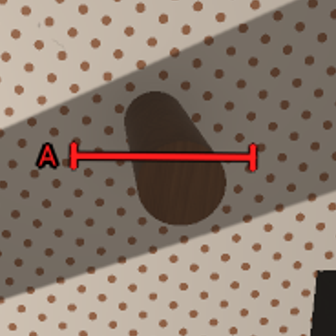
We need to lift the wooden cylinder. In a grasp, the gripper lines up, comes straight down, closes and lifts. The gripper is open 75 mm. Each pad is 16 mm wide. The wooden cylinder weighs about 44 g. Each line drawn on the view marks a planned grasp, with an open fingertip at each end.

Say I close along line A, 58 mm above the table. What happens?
It's held firmly, and lifts cleanly.
